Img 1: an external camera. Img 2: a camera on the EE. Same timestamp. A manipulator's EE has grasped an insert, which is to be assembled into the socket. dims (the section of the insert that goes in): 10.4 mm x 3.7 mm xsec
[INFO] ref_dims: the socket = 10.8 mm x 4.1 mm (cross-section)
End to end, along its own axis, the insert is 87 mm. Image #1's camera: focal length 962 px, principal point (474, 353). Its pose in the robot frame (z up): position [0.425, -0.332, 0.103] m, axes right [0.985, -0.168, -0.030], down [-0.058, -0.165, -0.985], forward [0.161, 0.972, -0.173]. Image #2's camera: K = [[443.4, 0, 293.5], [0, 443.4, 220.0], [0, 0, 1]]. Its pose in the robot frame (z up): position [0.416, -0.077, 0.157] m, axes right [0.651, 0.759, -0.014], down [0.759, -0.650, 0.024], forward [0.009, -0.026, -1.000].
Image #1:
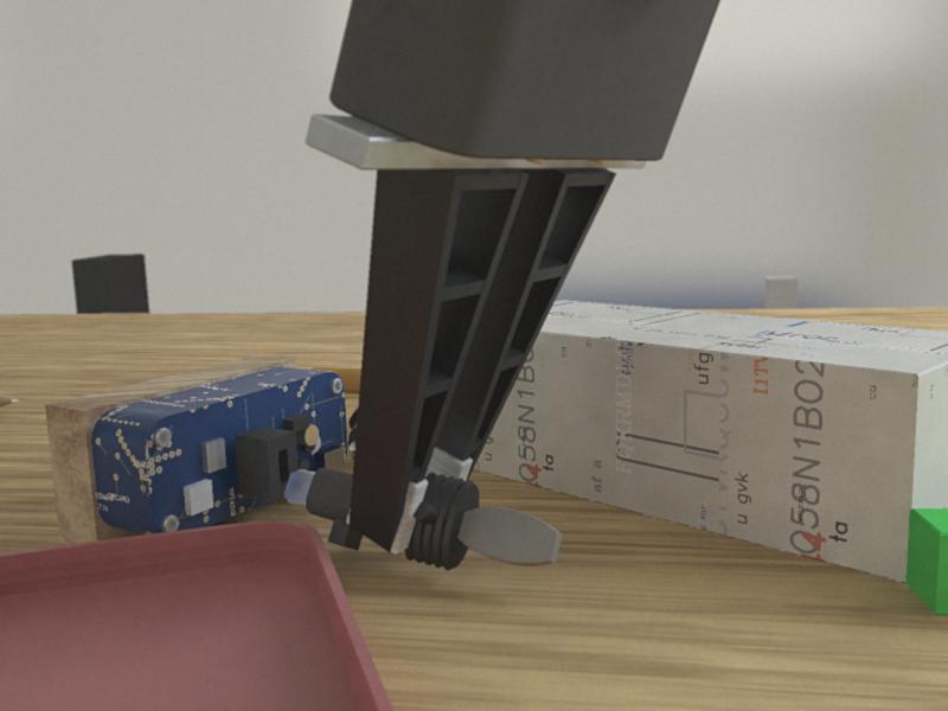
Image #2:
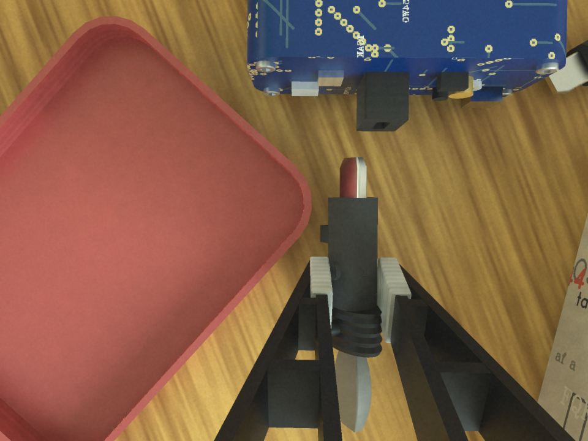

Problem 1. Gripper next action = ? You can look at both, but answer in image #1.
Swing the insert's rear end 2.2° toward the top of the picture, pivoting on its tip. Twist it 30.5° counterclockwise, as seen from its rear end. Shift the insert 5 mm toward the top of the picture and 7 mm to the far side. Then slide it straight in.
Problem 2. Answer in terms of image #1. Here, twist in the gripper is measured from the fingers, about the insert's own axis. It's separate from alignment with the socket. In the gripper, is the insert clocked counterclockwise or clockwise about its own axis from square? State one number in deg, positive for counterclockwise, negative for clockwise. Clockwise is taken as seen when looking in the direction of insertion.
-30.5
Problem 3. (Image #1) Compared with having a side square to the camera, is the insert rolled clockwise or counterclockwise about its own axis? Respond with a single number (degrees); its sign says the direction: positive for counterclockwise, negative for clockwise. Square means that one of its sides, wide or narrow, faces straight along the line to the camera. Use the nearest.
-5.7
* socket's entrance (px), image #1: (283, 466)
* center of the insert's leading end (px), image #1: (289, 485)
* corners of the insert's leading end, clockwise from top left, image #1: (291, 472), (296, 474), (288, 498), (283, 496)
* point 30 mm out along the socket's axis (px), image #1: (361, 479)
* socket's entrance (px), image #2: (380, 125)
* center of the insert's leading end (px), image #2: (353, 157)
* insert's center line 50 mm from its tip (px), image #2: (352, 314)
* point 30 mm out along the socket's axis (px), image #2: (379, 223)
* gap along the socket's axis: 10 mm
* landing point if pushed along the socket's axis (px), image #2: (353, 126)
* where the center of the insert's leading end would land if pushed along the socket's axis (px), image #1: (265, 480)
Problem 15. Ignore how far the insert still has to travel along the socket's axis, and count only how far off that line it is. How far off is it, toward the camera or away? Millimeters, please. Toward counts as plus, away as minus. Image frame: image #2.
-1 mm
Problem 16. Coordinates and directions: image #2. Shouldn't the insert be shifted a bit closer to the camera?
Yes
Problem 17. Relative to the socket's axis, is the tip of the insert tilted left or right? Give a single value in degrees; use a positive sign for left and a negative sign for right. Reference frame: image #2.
0.4
